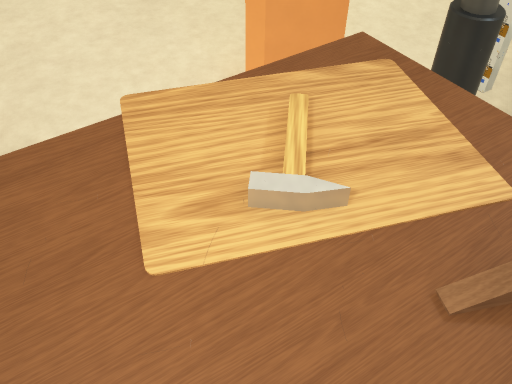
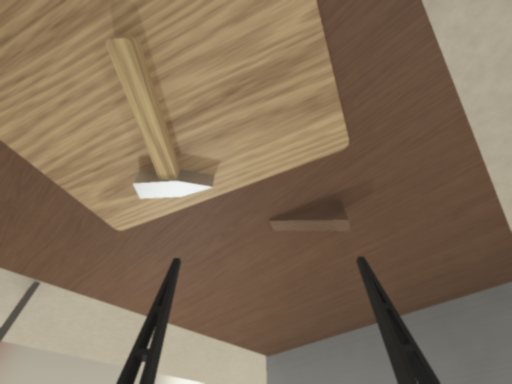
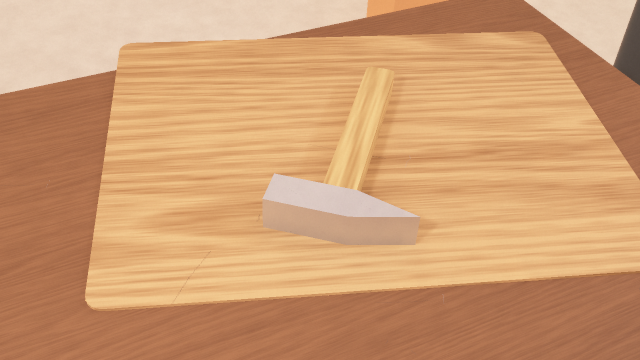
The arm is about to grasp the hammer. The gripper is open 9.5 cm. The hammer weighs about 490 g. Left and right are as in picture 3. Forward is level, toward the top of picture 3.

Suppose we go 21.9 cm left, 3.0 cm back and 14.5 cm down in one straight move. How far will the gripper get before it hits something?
All the way
